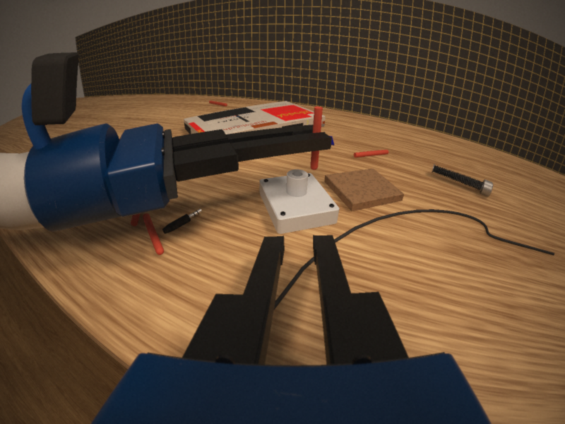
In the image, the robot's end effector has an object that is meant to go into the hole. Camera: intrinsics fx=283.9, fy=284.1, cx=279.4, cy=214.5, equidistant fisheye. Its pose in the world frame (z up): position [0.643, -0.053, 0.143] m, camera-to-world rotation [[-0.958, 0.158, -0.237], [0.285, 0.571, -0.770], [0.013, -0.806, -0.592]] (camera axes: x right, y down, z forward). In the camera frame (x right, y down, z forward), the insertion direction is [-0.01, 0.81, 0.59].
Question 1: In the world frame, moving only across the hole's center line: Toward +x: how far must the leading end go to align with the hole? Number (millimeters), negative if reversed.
15

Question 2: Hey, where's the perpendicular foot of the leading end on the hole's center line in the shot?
(297,172)

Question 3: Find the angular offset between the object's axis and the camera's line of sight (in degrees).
63°

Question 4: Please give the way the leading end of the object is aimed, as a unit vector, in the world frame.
[0.00, 0.00, -1.00]

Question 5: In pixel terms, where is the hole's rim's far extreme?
(297,171)

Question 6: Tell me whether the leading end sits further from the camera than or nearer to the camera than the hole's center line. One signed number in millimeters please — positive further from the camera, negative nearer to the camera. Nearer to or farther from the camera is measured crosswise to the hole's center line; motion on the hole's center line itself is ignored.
7

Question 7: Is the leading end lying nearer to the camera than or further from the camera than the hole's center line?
further

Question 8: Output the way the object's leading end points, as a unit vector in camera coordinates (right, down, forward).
[-0.01, 0.81, 0.59]

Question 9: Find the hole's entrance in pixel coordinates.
(297,173)

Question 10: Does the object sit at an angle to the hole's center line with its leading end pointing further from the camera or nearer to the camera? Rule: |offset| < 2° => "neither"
neither

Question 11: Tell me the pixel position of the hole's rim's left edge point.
(292,173)

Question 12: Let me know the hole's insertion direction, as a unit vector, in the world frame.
[0.00, 0.00, -1.00]

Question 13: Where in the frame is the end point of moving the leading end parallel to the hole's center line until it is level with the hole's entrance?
(313,171)

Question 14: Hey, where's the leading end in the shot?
(313,169)
